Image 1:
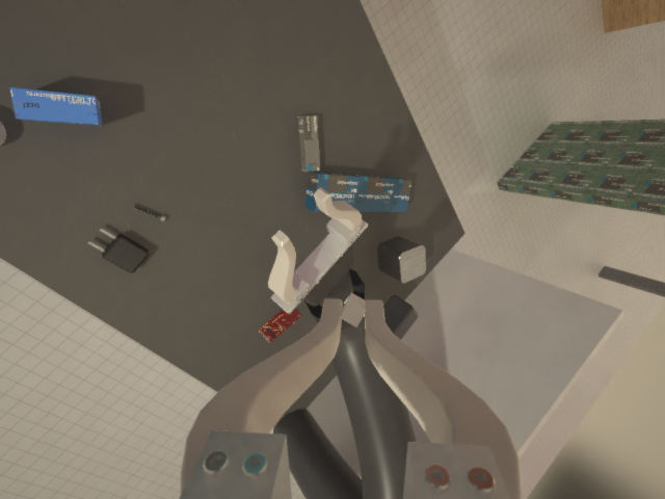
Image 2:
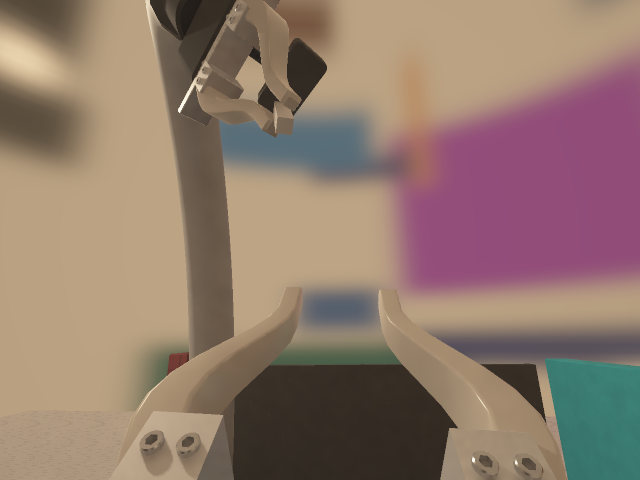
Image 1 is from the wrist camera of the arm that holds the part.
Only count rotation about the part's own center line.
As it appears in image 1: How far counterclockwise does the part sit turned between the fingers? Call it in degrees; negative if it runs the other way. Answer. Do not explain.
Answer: -28
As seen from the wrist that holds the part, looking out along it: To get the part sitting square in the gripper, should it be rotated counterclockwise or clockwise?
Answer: Counterclockwise
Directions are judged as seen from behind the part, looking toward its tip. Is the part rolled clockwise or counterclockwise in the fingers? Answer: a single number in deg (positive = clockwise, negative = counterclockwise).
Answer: +28
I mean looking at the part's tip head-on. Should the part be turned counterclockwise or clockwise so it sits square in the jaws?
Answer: Clockwise
